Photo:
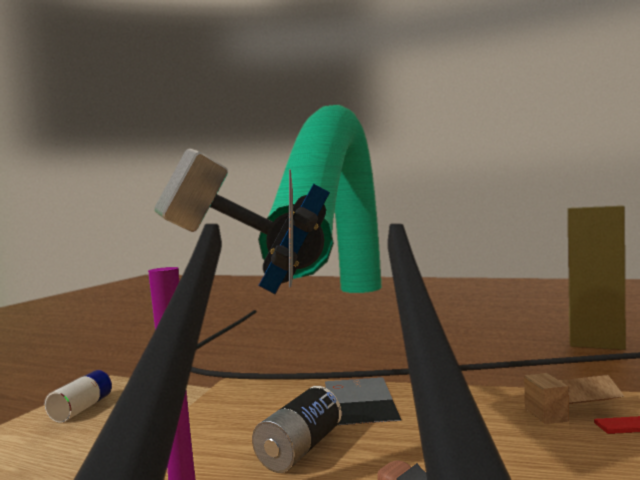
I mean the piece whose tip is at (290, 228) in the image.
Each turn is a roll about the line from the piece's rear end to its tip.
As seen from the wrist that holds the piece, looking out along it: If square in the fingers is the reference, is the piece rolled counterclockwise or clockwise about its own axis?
Clockwise

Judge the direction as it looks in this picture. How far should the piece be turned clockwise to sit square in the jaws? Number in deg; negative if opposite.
+28

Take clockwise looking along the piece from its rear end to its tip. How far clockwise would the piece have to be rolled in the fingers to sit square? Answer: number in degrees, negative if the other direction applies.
-28
